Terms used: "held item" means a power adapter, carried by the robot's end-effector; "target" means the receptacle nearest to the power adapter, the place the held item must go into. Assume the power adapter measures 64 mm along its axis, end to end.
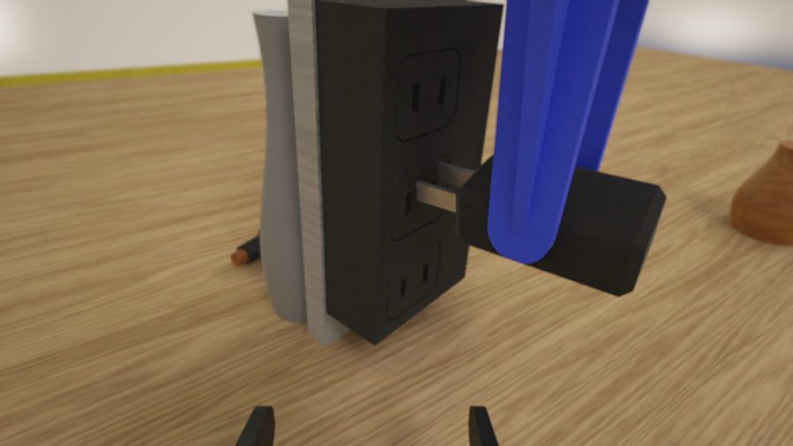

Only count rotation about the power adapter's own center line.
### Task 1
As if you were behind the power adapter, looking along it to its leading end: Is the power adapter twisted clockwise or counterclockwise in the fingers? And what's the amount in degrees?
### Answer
Counterclockwise, 11 degrees

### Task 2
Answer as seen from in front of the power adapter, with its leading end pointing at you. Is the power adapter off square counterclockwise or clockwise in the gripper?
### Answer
Clockwise

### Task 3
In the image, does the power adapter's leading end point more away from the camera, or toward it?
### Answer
Away
